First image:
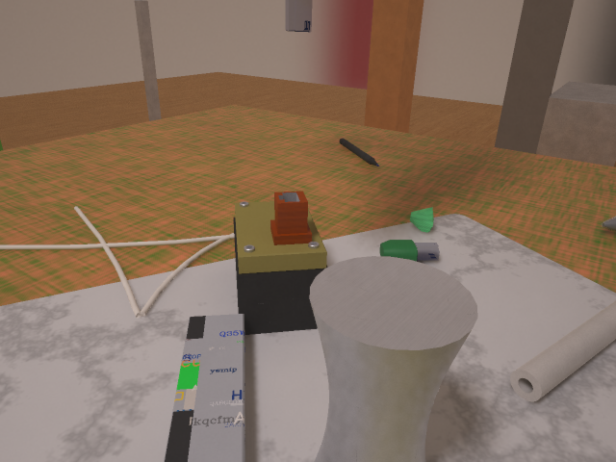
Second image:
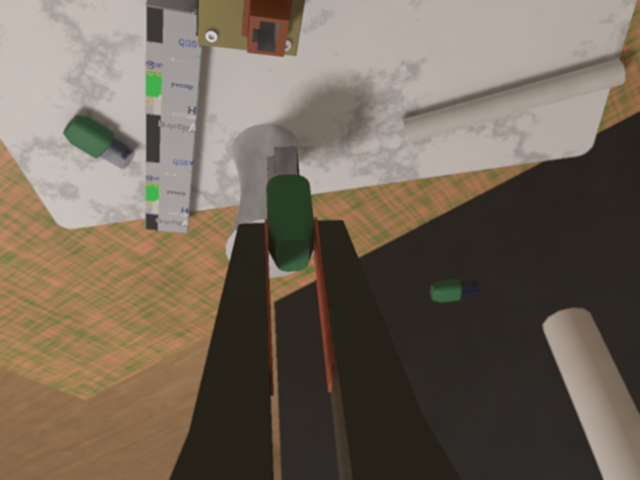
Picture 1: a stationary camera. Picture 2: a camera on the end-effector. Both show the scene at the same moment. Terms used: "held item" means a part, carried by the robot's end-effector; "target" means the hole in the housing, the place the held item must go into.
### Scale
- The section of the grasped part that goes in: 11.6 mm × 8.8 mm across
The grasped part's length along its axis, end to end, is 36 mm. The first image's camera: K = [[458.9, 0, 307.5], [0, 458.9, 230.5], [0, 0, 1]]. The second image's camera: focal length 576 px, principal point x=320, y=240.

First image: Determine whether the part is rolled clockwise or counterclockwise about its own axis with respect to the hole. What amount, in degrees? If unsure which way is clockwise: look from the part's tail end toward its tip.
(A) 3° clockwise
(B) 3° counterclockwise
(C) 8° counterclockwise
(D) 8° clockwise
C
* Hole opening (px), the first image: x=290, y=197
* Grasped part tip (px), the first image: x=299, y=31
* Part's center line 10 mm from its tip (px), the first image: x=300, y=4
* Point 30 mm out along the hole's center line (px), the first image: x=291, y=135
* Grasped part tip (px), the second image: x=285, y=161
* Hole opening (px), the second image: x=267, y=37
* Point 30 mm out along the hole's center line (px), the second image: x=270, y=80
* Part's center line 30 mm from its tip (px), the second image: x=291, y=237
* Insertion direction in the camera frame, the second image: [-0.09, -0.74, 0.67]
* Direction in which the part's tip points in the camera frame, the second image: [-0.09, -0.74, 0.66]
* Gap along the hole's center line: 73.7 mm
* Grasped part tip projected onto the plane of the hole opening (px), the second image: x=276, y=36
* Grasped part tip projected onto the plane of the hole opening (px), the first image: x=297, y=196
